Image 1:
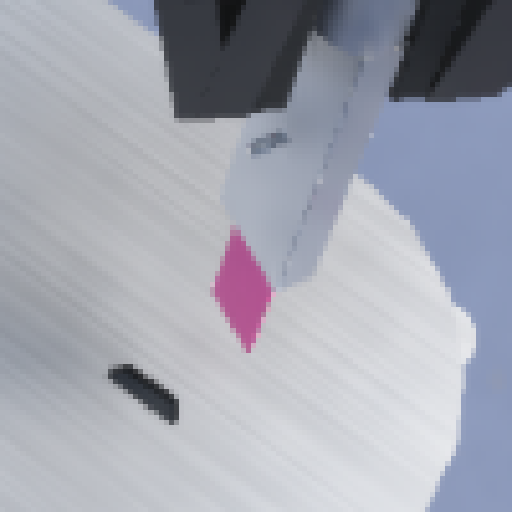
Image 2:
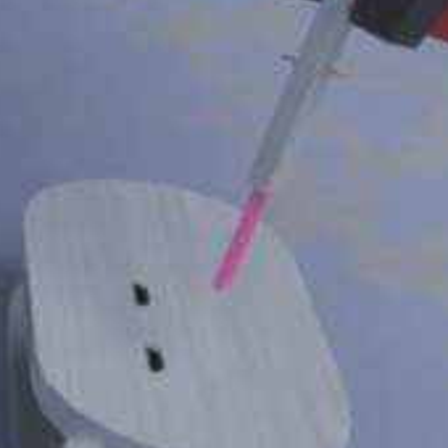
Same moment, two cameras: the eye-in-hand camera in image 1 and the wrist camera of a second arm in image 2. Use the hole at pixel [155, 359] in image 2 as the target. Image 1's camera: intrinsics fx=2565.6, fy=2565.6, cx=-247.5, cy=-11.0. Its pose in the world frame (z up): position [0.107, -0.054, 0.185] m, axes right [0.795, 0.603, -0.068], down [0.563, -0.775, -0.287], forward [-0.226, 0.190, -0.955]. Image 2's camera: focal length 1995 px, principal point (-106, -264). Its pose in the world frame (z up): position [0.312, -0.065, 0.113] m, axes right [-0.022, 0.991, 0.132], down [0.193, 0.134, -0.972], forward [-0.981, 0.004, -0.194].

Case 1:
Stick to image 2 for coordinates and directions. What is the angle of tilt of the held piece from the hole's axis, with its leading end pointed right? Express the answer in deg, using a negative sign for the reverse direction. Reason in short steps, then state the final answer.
Leading end at (221, 287)
30 mm back along its center line: (325, 40)
If it were straight, that would be at (267, 32)
The difference has a component of 60.5 px right
At about 9.39 px/mm, that's 60.5 / 9.39 = 6.4 mm
Its top leans asin(6.4 / 30) = 12° that way, so its leading end points left
Final answer: -12
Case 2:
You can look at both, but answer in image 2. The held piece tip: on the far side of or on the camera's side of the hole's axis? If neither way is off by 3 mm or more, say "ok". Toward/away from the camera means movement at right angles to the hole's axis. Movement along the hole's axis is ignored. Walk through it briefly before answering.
Leading end at (221, 287), hole at (155, 359)
Gap along the axis ≈ 10.9 mm
Pushed straight in, it lands at (205, 376)
Its miss has a component of 4.7 px towards the camera
Scale that way ≈ 4.2 px/mm
Offset = 4.7 / 4.2 = 1.1 mm
Final answer: ok
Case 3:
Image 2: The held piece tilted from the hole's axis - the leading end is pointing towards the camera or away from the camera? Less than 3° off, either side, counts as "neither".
towards
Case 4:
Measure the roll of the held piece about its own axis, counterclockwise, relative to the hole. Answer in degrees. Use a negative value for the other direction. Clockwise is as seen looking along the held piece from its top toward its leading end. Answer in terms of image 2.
-29
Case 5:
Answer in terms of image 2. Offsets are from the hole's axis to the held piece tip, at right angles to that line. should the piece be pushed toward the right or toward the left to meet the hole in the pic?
toward the left
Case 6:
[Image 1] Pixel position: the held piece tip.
(235, 321)
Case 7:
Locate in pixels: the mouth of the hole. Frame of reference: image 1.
(146, 390)
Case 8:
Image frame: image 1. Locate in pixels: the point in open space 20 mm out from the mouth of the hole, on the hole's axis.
(171, 346)
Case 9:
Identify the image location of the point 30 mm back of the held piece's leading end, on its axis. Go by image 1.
(316, 96)
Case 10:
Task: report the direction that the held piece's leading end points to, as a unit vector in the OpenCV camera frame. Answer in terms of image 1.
[0.01, 0.53, 0.85]
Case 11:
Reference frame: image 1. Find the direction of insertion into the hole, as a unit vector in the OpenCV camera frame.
[0.07, 0.29, 0.96]
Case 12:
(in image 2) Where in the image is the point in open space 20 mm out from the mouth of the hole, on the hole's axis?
(183, 195)
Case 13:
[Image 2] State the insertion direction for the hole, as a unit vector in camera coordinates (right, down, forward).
[-0.13, 0.97, 0.19]
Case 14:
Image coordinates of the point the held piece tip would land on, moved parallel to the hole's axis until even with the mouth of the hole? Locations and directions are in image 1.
(218, 346)
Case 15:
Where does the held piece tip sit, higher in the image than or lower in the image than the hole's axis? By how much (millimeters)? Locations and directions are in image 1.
higher, 3.0 mm
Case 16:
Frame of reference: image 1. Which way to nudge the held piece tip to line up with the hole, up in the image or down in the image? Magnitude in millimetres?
down, 3.0 mm
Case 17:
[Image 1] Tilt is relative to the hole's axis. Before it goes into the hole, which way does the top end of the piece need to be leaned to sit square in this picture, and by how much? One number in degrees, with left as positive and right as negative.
3°
